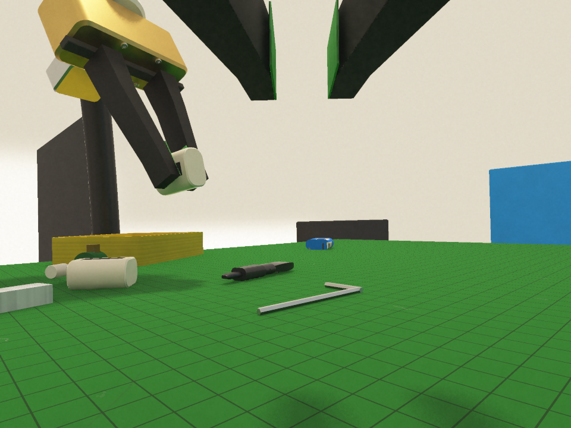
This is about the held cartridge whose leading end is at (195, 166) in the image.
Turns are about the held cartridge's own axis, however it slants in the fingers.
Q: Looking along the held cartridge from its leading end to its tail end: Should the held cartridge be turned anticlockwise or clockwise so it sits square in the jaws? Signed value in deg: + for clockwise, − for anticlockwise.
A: 5.0
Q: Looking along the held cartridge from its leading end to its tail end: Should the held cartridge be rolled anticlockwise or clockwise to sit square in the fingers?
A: clockwise
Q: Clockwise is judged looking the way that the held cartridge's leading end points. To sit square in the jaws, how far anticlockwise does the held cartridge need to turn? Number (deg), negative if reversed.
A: 5.0
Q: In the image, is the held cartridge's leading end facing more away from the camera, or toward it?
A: toward
